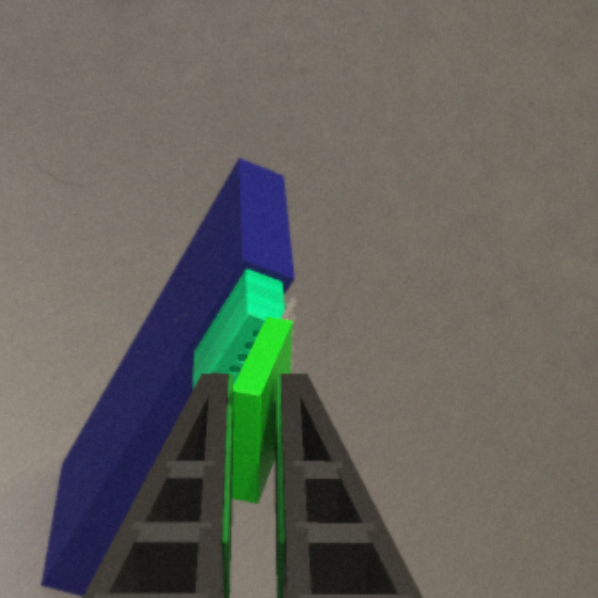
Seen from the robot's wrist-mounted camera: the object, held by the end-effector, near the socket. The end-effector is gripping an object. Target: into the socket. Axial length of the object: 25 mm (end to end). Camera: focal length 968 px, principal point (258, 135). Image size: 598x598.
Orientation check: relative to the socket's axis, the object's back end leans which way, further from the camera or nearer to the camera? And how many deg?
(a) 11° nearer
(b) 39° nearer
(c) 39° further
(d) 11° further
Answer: a

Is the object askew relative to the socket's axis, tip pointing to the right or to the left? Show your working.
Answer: Tip at (291, 339)
20 mm back along its center line: (255, 424)
If it were straight, that would be at (301, 449)
The difference has a component of 44.5 px to the left
At about 8.01 px/mm, that's 44.5 / 8.01 = 5.6 mm
Its back end leans asin(5.6 / 20) = 16° that way, so its tip points to the right
Answer: right

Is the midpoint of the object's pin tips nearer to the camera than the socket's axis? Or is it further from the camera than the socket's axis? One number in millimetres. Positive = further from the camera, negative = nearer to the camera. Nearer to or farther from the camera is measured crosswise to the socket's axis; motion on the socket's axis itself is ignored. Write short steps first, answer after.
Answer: Tip at (291, 339), socket at (238, 364)
Gap along the axis ≈ 1.4 mm
Pushed straight in, it lands at (290, 332)
Its miss has a component of 28.4 px nearer to the camera
Scale that way ≈ 5.12 px/mm
Offset = 28.4 / 5.12 = 5.5 mm
Answer: -5.5

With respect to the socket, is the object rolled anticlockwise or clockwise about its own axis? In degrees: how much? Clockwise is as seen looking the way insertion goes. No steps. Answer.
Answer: 27° anticlockwise
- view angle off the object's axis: 34°
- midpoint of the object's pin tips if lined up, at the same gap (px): (238, 371)
